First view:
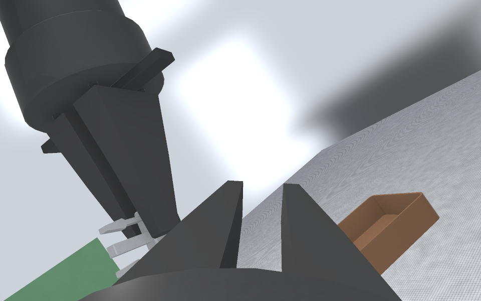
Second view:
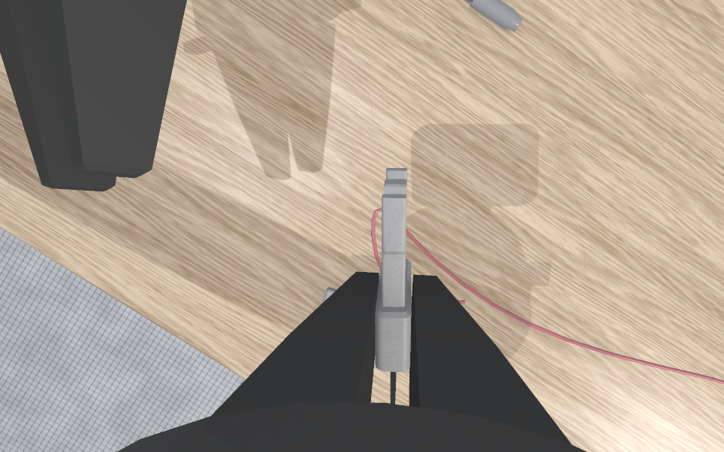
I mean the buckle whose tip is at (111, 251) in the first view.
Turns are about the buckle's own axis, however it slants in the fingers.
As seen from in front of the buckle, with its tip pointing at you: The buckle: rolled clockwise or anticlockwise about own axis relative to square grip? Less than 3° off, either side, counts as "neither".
neither
